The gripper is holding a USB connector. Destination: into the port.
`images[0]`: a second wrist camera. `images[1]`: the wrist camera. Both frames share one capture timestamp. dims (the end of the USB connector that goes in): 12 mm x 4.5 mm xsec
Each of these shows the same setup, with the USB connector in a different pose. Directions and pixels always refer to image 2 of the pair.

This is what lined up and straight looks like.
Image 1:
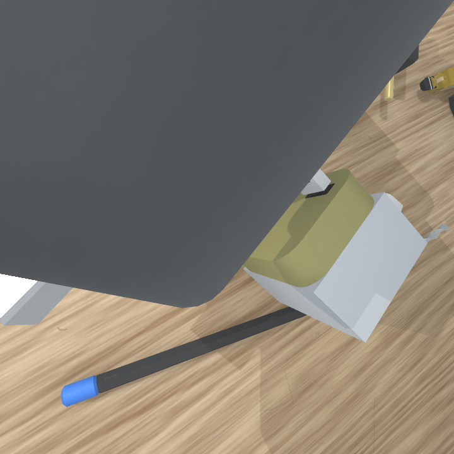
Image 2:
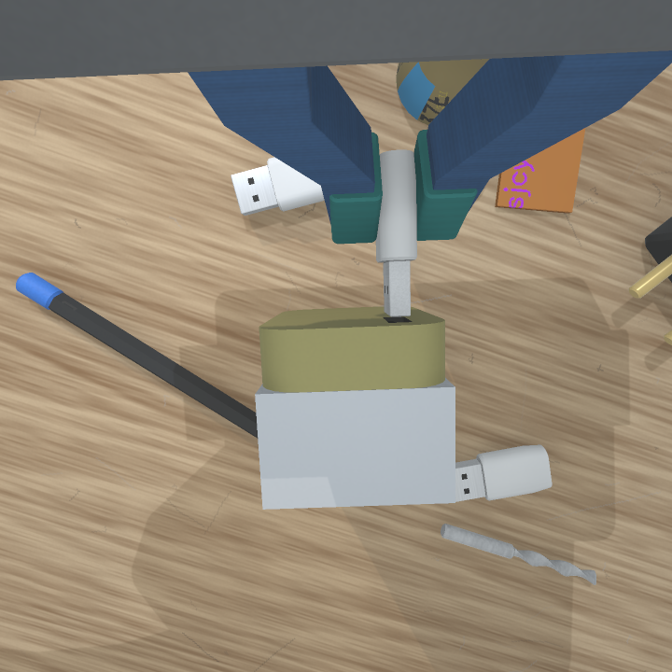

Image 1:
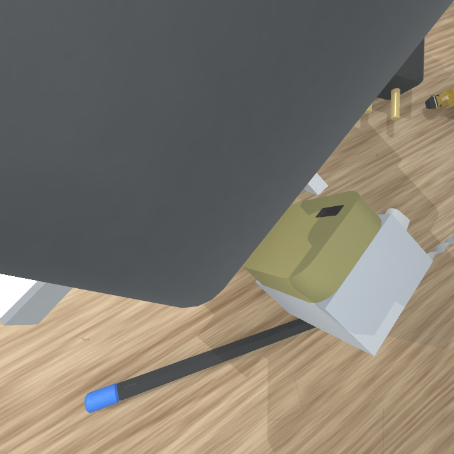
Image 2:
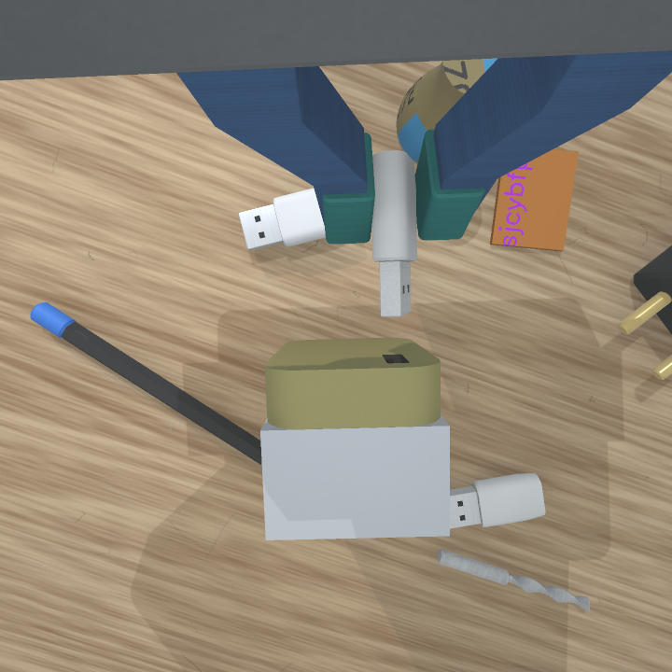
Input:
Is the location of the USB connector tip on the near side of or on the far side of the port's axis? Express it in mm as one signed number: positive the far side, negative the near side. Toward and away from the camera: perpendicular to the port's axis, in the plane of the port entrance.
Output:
-4
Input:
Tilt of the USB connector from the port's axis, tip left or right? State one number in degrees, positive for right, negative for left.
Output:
0
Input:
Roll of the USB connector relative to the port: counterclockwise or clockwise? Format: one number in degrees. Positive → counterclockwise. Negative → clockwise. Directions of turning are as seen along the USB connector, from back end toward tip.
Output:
-21
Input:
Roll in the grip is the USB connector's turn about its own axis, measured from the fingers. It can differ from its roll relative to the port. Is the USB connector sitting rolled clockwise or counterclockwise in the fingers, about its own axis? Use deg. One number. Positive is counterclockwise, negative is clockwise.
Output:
-21
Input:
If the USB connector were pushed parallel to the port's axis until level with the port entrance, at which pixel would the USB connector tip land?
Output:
(397, 361)
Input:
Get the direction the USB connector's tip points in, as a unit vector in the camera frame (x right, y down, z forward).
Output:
[0.04, 0.99, 0.14]
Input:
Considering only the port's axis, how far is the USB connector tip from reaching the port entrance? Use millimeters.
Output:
11 mm

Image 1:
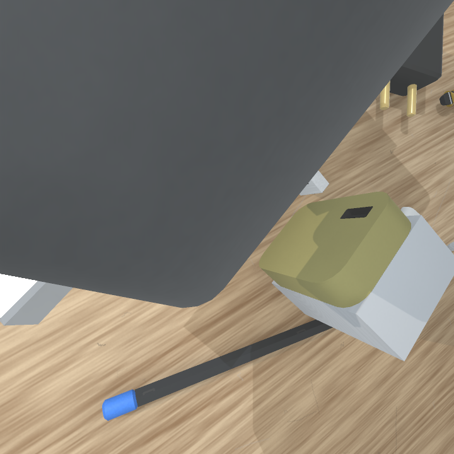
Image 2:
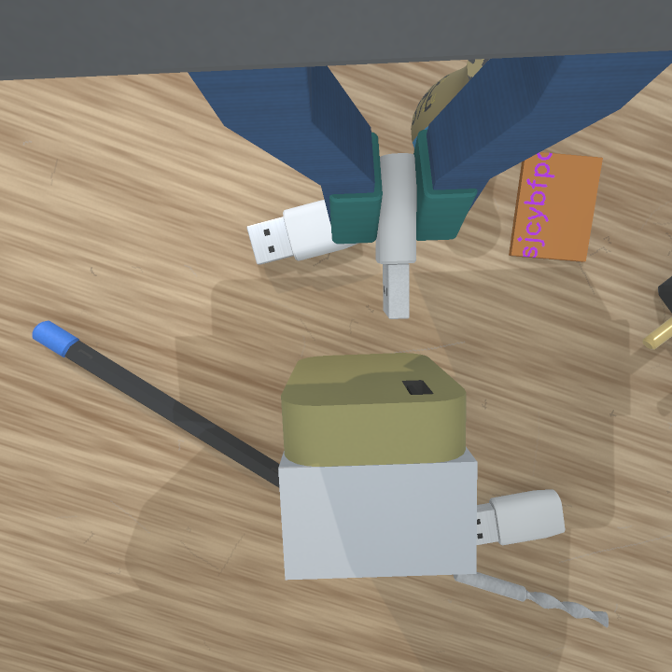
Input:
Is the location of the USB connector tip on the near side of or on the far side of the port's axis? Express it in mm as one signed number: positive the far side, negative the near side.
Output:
2
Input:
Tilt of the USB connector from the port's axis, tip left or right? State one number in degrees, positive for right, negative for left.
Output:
-1
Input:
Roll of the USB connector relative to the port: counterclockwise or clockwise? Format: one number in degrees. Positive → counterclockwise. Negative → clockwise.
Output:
0
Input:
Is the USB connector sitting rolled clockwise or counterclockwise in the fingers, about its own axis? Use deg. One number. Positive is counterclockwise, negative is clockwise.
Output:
0
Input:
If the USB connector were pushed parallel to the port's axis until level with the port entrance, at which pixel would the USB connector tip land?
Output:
(396, 384)
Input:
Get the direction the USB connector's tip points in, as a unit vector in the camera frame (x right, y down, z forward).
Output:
[0.04, 0.98, 0.20]
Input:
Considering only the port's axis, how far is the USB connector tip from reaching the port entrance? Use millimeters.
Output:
17 mm

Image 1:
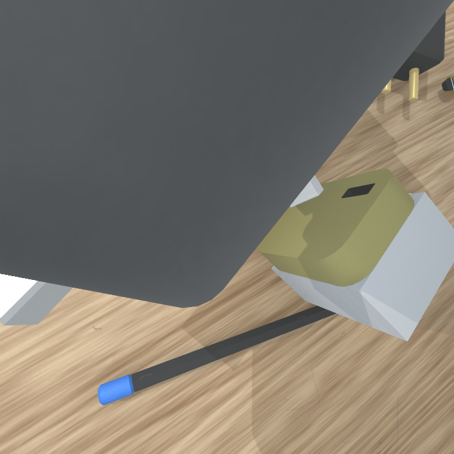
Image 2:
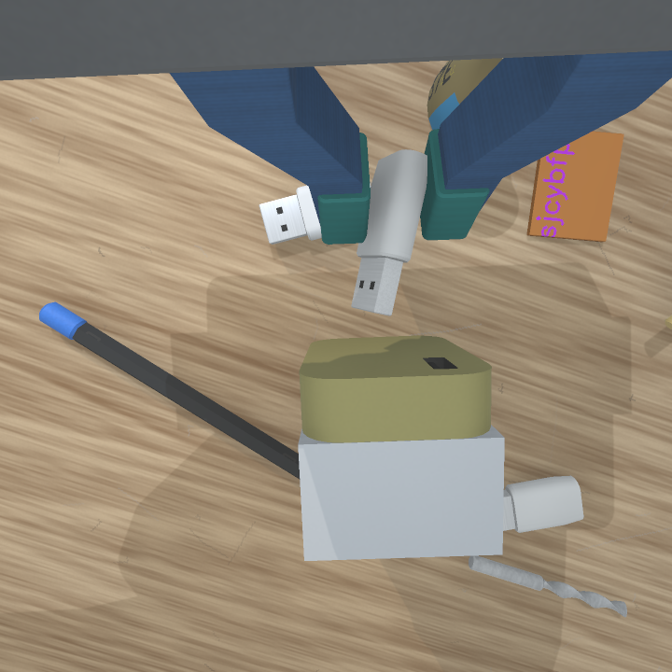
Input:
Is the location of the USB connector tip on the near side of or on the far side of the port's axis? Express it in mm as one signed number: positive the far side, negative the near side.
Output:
0
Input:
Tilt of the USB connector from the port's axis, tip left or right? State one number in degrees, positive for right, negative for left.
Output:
-13
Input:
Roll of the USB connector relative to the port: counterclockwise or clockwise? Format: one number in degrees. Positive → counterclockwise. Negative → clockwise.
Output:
23
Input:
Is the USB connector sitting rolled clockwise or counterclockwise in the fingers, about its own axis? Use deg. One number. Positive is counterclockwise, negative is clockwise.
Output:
23
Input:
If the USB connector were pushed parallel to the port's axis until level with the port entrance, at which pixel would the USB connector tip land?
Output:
(371, 363)
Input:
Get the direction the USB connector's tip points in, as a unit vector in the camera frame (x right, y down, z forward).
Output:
[-0.20, 0.97, 0.09]
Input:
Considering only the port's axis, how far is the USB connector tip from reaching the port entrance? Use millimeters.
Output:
12 mm

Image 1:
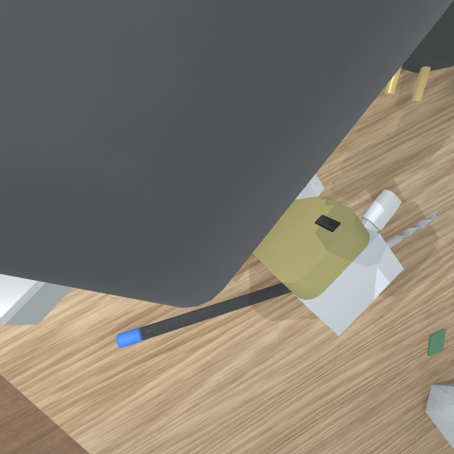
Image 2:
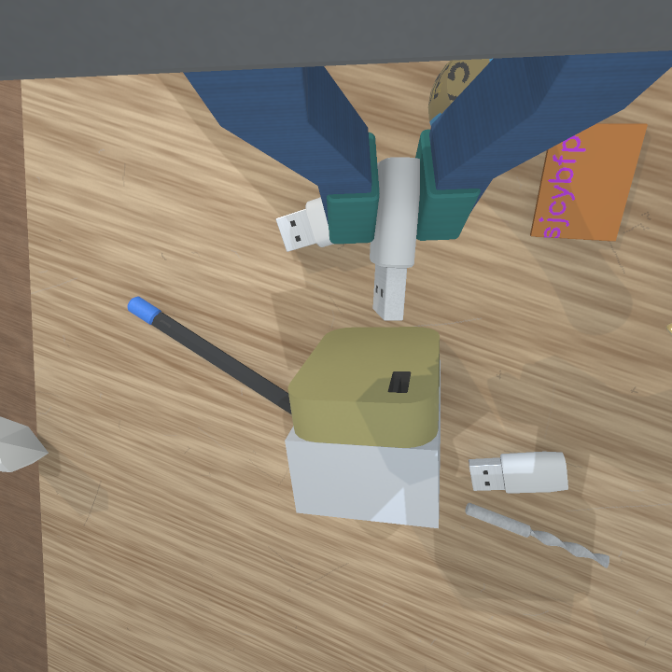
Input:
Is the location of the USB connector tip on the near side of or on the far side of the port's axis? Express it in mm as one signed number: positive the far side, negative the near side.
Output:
-9
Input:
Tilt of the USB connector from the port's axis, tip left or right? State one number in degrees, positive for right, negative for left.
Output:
-7
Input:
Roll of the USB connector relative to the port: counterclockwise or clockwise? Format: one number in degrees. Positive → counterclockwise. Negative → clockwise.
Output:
21
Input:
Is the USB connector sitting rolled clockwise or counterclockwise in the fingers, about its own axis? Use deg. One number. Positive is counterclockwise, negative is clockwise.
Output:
7
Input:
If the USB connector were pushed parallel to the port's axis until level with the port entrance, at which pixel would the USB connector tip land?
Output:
(391, 397)
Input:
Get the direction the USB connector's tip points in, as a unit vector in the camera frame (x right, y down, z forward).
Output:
[-0.03, 0.96, 0.27]
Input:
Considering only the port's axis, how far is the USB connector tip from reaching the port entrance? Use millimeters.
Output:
22 mm

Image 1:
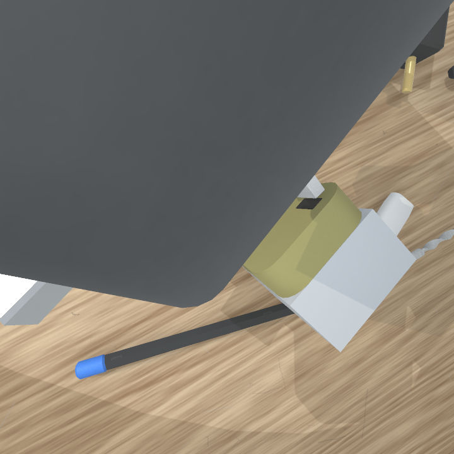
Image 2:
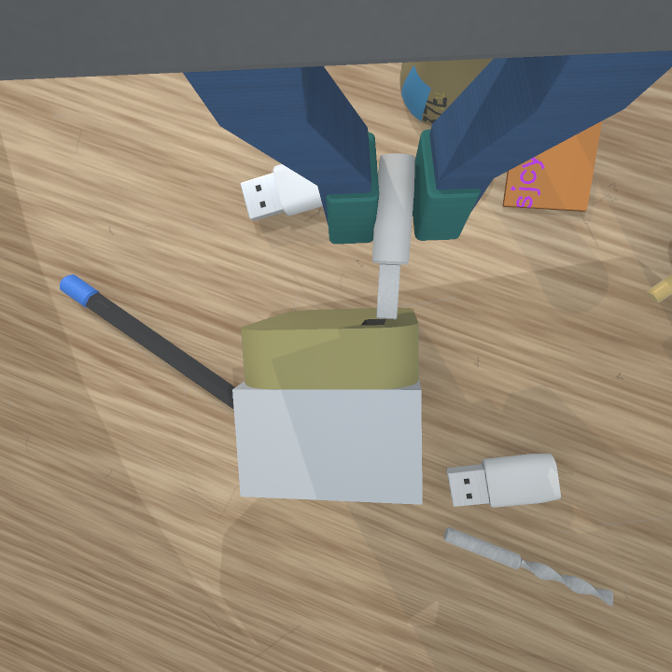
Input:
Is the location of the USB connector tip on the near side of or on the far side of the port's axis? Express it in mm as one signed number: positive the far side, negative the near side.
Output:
0
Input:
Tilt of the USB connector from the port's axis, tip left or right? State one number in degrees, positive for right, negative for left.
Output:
-5
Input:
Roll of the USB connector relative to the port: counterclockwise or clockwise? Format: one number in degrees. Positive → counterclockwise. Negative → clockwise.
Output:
1
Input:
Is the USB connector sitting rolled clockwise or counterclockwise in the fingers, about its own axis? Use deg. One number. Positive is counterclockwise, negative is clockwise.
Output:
-8
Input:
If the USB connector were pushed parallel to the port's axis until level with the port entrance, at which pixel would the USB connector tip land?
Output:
(387, 321)
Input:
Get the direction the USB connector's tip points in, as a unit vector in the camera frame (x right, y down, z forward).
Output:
[-0.04, 0.98, 0.21]
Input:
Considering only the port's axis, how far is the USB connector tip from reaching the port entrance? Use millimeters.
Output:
2 mm
